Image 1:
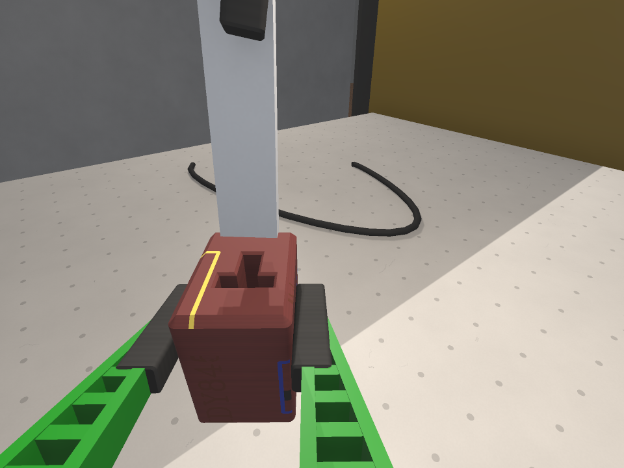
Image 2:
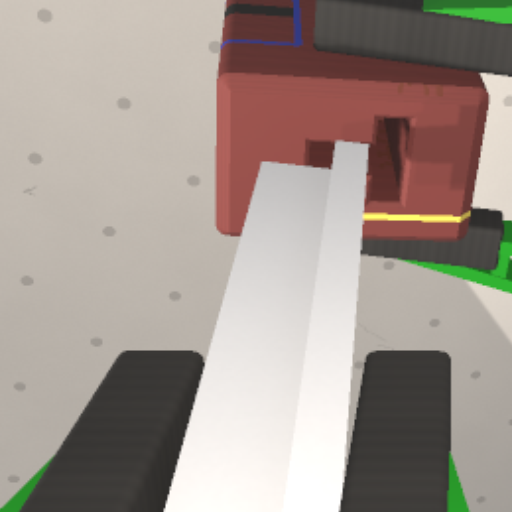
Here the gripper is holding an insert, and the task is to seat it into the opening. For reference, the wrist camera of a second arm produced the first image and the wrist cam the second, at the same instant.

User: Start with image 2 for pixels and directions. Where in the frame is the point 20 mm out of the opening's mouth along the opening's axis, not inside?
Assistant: [368, 234]
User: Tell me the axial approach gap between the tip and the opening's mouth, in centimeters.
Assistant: 0.9 cm
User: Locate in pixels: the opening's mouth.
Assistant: [358, 161]
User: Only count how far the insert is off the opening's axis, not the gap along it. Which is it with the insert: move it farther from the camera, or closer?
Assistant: Move it farther from the camera, 2 mm.
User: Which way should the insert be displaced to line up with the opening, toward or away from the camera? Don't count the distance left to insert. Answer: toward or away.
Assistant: away
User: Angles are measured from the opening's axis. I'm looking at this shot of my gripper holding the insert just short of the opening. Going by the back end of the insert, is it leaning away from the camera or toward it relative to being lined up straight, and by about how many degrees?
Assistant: Toward the camera, 2°
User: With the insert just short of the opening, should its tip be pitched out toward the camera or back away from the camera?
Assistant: Out toward the camera
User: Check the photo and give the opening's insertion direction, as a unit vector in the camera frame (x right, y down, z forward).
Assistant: [-0.17, -0.54, 0.82]
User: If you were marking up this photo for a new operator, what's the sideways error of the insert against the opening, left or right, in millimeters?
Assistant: Left, 7 mm
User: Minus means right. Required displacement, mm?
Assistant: -7 mm
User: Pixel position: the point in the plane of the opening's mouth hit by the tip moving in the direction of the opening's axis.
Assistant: [310, 152]
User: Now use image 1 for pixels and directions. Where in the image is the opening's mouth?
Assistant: [248, 268]
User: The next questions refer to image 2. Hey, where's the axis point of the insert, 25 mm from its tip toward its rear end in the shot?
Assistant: [294, 283]
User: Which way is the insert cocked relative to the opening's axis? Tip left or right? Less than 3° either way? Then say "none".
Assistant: right
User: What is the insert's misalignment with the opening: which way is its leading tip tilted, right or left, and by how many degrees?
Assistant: Right, 6 degrees
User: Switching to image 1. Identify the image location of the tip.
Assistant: [253, 226]
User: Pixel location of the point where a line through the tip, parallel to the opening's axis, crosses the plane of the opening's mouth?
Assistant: [256, 252]
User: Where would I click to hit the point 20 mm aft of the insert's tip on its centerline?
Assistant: [250, 152]
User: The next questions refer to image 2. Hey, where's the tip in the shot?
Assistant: [312, 183]
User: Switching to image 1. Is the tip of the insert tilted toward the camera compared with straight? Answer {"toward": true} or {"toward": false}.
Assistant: {"toward": true}
